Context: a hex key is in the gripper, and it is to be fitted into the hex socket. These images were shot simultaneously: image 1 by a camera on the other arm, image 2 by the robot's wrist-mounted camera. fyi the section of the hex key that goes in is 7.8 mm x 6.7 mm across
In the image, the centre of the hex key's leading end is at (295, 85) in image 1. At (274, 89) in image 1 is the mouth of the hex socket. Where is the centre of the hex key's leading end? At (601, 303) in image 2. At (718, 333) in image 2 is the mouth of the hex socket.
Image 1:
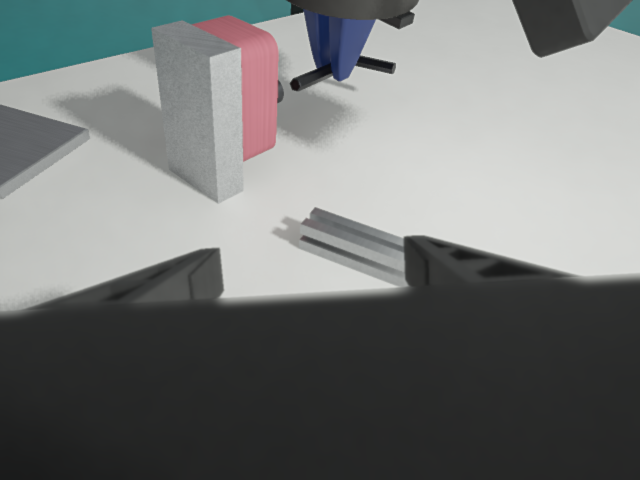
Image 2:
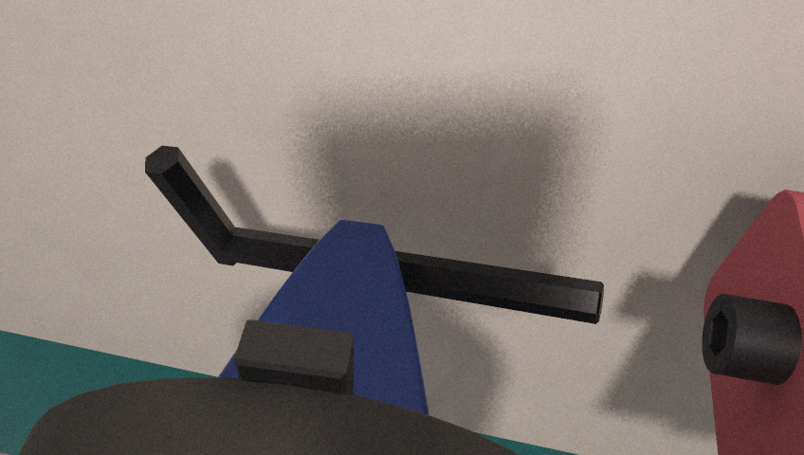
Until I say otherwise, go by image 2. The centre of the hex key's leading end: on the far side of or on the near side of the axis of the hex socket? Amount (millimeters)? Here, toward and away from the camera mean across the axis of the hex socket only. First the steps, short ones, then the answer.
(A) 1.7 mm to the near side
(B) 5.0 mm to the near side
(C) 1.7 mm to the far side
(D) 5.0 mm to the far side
Image 2: tip at (601, 303), hex socket at (718, 333)
Image 1: tip at (295, 85), hex socket at (274, 89)
Let g be the gap along the axis, d the offset away from image 2's camera, and s the offset downward in image 2
s ≈ -1.7 mm
In image 2 it looks 19.6 mm out along the axis: 0.93 g + 0.37 d = 19.6
In image 1 it looks 11.5 mm out along the axis: 0.77 g - 0.63 d + 0.01 s = 11.5
Solving: g = 19.1 mm, d = 5.0 mm
=> D
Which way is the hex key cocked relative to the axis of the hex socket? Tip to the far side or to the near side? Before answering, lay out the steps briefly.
If it were straight, the hex key would be seen about 77° from end-on
It's seen about 93° from end-on
Its rear end leans 93 - 77 = 16° to the far side, so its tip points to the near side
=> near side
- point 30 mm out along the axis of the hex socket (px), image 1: (313, 74)
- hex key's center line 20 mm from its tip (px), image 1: (311, 78)
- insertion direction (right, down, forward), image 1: [-0.67, 0.44, -0.59]
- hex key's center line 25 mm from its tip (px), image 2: (469, 282)
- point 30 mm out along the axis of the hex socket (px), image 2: (544, 303)
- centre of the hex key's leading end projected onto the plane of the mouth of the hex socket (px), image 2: (708, 321)
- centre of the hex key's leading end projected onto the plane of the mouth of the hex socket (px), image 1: (269, 94)
